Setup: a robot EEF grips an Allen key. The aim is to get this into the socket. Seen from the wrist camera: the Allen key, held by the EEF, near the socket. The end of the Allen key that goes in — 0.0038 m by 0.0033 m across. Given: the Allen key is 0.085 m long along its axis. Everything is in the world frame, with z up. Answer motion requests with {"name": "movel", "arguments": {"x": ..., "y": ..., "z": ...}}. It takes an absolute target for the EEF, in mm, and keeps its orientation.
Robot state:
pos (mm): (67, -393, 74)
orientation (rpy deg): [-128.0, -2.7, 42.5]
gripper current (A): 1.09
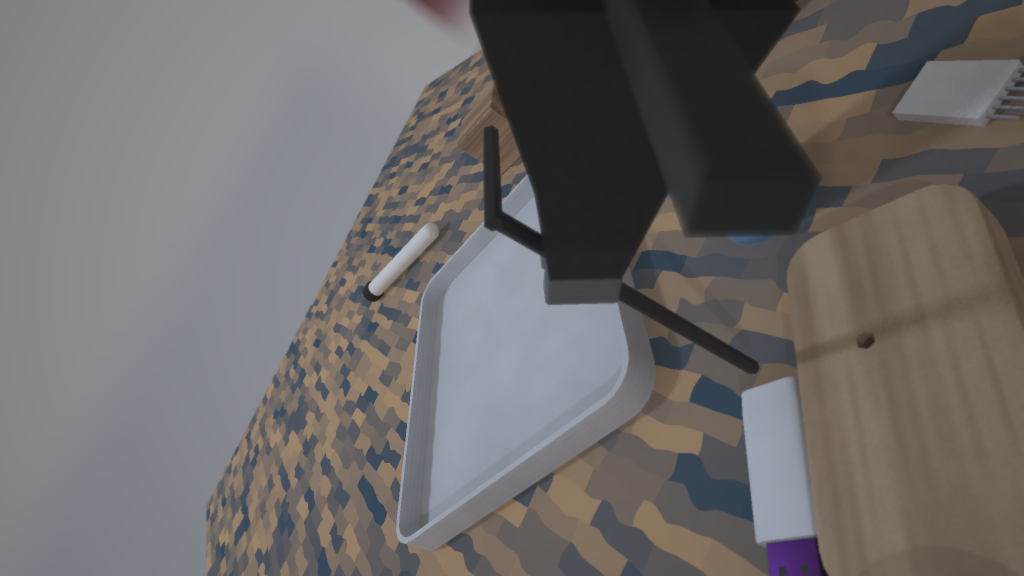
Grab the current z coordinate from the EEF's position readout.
74

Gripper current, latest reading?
1.09 A

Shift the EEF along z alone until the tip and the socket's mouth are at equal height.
{"name": "movel", "arguments": {"x": 67, "y": -393, "z": 72}}
